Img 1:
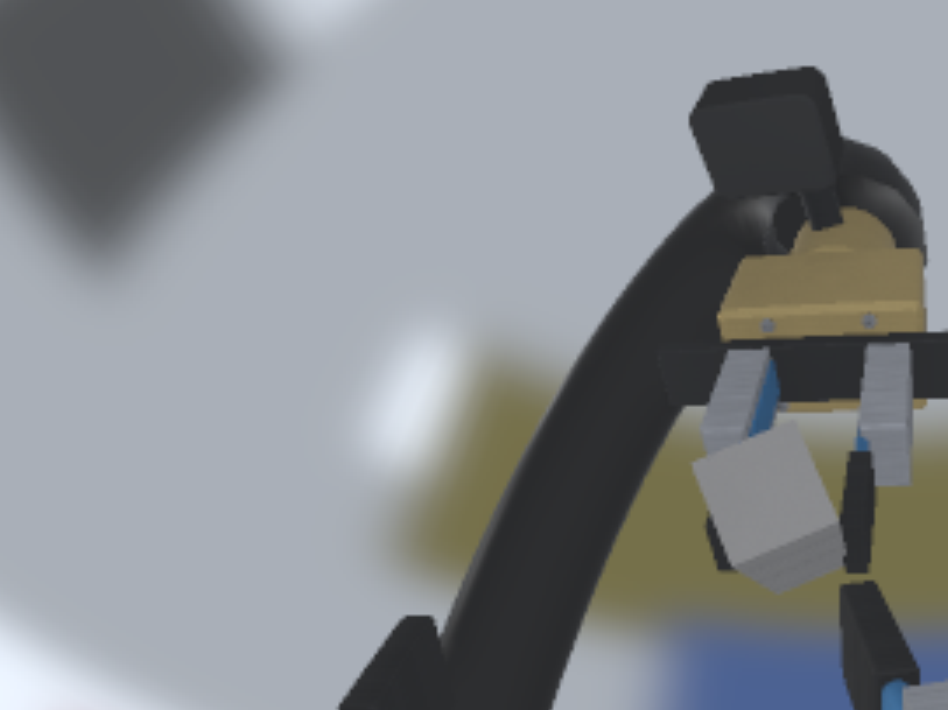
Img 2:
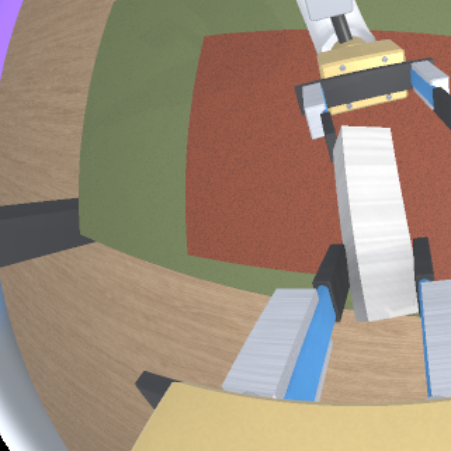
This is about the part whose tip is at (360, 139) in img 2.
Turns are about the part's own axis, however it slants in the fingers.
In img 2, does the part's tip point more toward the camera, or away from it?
Away

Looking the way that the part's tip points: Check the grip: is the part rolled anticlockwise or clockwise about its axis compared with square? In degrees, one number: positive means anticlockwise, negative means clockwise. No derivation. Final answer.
-24
